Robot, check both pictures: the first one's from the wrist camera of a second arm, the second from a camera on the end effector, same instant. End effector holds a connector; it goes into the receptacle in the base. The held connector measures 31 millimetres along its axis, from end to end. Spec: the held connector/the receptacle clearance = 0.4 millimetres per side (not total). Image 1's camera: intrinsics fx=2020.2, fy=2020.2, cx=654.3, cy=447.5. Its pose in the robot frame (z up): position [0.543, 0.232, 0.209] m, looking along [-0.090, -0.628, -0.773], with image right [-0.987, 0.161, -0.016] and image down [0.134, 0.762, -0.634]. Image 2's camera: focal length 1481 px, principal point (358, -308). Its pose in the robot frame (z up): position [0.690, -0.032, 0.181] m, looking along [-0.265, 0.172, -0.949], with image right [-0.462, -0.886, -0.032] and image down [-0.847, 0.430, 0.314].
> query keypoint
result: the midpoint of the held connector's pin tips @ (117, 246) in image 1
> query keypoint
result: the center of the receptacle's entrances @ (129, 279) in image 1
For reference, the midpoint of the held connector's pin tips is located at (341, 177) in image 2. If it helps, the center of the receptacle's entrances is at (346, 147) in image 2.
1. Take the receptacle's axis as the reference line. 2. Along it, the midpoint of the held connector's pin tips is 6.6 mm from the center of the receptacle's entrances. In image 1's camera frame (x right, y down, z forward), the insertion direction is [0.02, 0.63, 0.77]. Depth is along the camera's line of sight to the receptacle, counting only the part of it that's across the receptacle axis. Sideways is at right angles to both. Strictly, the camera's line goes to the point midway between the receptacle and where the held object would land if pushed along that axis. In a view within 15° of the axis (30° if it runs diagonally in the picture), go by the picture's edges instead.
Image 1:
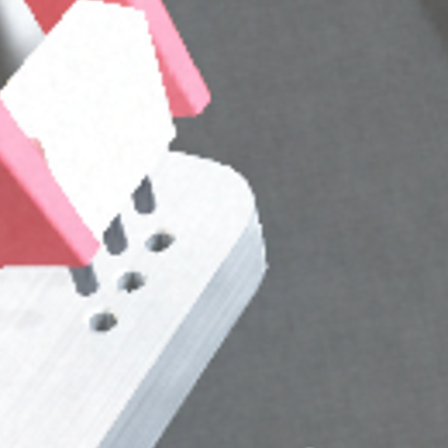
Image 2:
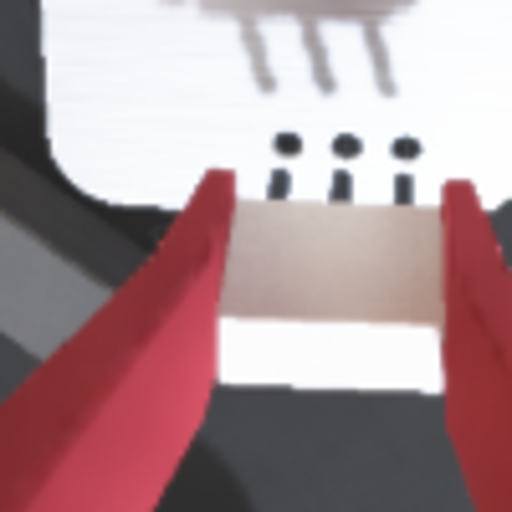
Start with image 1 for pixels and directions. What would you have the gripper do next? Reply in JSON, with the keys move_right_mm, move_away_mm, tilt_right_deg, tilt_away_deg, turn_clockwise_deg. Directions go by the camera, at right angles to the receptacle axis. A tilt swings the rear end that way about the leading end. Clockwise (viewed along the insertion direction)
{"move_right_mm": 0.3, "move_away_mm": 0.3, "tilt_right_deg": 0, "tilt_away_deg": 0, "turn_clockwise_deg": 0}
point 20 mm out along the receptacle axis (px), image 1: (96, 170)
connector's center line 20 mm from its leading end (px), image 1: (82, 134)
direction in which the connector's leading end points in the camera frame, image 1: [0.02, 0.63, 0.77]
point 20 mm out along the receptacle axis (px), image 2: (340, 247)
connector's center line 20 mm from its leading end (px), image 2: (334, 284)
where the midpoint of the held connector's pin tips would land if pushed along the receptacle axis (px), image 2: (343, 147)
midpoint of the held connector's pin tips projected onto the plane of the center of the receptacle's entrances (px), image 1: (128, 281)
